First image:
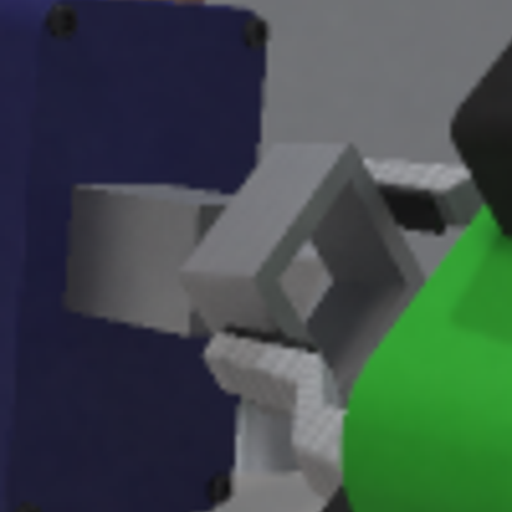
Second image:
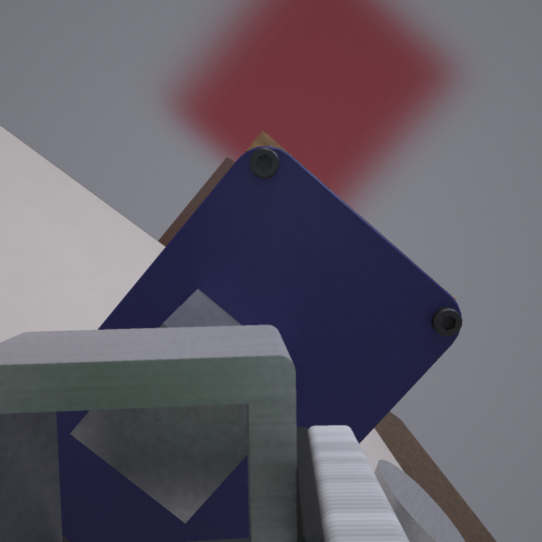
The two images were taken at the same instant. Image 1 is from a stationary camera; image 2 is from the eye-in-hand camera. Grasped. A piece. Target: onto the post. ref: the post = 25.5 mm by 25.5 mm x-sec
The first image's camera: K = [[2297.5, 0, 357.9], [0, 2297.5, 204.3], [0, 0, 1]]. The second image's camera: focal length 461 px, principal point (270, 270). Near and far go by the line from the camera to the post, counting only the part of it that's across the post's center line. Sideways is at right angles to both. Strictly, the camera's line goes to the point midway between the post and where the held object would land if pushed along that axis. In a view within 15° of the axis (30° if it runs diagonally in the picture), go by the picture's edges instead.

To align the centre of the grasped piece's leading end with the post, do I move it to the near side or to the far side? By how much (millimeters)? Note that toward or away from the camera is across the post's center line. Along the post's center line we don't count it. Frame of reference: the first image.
Far side, 0.7 mm
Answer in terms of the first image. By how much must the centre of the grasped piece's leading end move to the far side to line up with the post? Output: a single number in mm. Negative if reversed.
+0.7
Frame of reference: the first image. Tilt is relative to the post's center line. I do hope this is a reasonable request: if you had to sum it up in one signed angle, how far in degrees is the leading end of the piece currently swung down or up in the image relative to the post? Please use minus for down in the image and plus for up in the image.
-6°
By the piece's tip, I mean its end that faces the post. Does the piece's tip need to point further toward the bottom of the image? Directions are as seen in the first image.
No
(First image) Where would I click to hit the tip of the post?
(238, 268)
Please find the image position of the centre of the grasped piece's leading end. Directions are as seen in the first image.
(269, 278)
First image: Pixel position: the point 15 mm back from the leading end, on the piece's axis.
(329, 282)
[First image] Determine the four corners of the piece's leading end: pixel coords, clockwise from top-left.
(276, 138), (356, 282), (263, 419), (174, 275)
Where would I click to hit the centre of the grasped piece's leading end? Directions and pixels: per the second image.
(154, 454)
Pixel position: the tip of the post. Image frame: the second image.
(174, 426)
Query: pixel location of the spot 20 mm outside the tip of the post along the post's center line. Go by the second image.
(140, 498)
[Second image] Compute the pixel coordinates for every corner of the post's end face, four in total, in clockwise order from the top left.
(162, 323), (279, 418), (185, 523), (69, 433)
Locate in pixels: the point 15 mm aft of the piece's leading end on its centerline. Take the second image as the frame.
(131, 513)
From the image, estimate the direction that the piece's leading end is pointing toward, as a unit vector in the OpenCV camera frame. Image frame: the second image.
[-0.07, -0.07, 1.00]
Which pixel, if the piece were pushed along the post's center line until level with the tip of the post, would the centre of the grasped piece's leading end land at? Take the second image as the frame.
(168, 426)
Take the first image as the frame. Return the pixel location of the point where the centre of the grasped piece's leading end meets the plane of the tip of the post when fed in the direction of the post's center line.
(235, 272)
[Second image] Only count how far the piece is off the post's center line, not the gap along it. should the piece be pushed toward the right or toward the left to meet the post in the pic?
toward the right
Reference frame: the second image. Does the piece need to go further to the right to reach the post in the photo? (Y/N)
Y
